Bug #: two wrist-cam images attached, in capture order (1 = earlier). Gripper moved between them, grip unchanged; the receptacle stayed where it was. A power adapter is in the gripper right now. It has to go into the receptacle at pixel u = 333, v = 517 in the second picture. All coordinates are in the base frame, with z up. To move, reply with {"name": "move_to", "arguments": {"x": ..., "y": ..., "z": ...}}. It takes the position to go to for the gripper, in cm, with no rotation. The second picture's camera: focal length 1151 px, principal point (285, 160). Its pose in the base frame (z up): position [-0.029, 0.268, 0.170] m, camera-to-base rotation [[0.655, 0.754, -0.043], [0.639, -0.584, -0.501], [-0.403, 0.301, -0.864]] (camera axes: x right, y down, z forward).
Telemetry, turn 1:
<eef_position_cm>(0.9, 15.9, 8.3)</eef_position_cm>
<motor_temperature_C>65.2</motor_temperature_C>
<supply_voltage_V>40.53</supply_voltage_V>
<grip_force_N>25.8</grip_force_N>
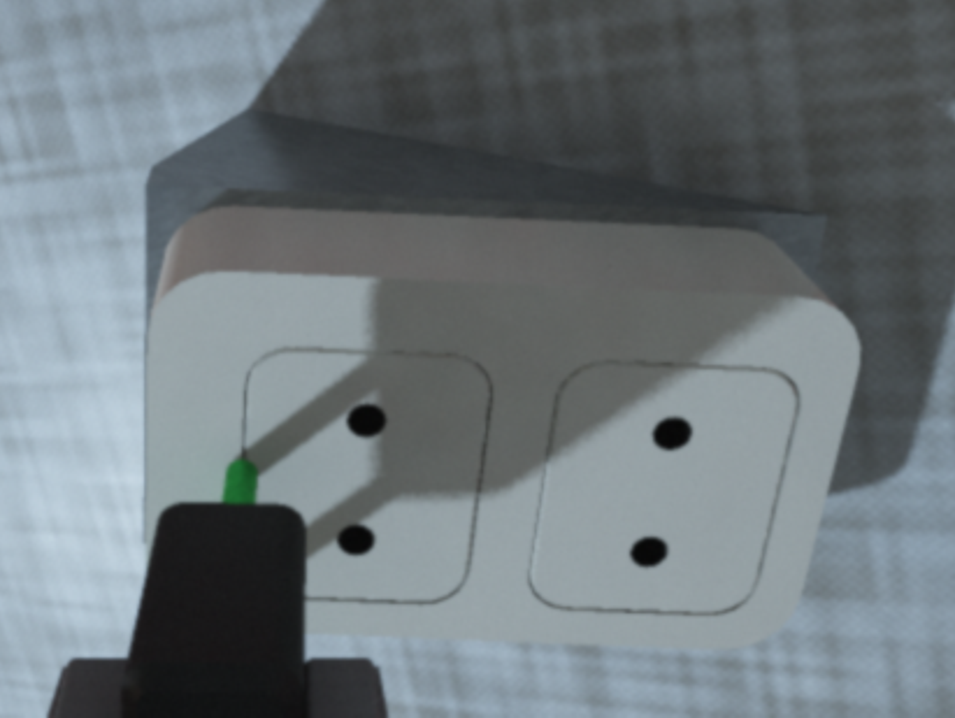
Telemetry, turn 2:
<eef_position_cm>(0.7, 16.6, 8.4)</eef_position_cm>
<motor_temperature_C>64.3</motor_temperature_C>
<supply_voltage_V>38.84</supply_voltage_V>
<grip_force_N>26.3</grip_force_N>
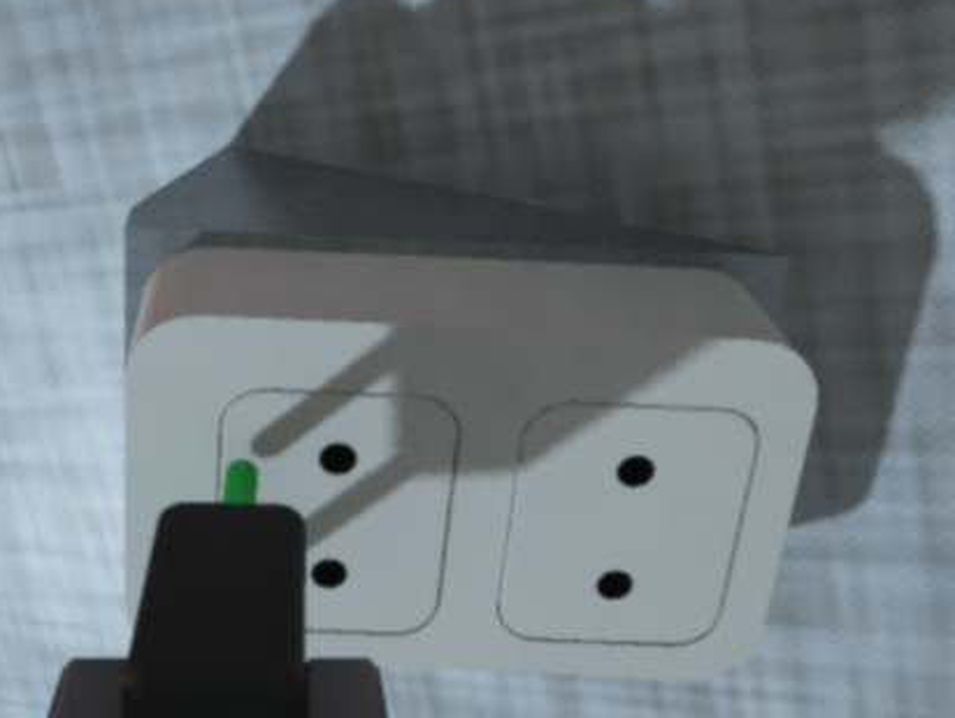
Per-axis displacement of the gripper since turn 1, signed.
(-0.2, 0.7, 0.1)
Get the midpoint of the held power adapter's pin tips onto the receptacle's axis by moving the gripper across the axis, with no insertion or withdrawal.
{"name": "move_to", "arguments": {"x": 1.5, "y": 17.4, "z": 7.9}}
